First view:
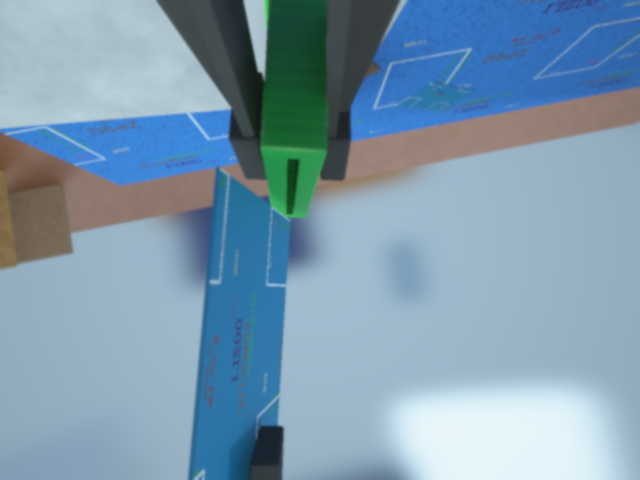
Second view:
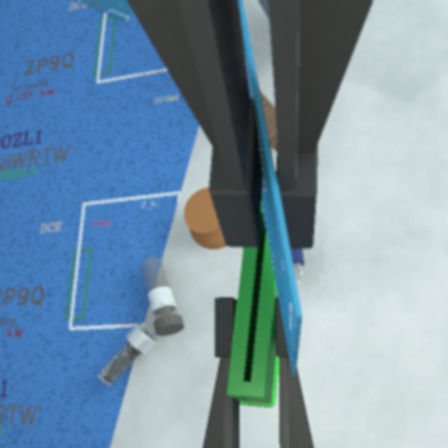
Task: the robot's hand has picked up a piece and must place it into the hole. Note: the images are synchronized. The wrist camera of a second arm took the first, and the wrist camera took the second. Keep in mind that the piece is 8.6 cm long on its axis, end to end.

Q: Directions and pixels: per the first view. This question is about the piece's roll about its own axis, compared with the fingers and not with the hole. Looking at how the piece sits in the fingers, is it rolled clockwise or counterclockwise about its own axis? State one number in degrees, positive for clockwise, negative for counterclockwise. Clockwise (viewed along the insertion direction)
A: -12
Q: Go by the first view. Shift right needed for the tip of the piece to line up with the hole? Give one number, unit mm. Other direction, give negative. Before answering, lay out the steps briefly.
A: Tip at (263, 200), hole at (291, 194)
Gap along the axis ≈ 1.6 mm
Pushed straight in, it lands at (263, 194)
Its miss has a component of 27.4 px left
Scale that way ≈ 3.82 px/mm
Offset = 27.4 / 3.82 = 7.2 mm
Answer: 7.2
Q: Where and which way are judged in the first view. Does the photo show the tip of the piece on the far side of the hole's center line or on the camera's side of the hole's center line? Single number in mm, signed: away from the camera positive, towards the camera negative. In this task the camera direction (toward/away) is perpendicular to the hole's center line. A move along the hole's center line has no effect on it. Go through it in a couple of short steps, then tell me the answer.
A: The first view: tip at (263, 200), hole at (291, 194)
The second view: tip at (278, 291), hole at (256, 294)
Let g be the gap along the axis, d the offset away from the first view's camera, and s the offset to the right in the first view
s ≈ -7.2 mm
In the first view it looks 1.8 mm out along the axis: 0.97 g + 0.24 d + 0.01 s = 1.8
In the second view it looks -1.5 mm out along the axis: 0.27 g + 0.87 d + 0.42 s = -1.5
Solving: g = 1.6 mm, d = 1.2 mm
Answer: 1.2
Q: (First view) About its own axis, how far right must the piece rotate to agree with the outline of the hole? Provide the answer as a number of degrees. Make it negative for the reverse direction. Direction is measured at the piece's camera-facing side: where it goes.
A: 15
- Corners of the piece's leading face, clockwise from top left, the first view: (219, 169), (223, 169), (289, 219), (286, 219)
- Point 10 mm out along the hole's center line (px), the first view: (289, 232)
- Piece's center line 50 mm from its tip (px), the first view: (249, 398)
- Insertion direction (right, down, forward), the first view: [0.03, -0.99, 0.13]
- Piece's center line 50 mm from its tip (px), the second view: (273, 231)
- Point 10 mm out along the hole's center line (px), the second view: (253, 285)
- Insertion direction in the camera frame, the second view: [0.02, 0.18, 0.98]
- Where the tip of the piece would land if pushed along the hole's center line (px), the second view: (279, 293)
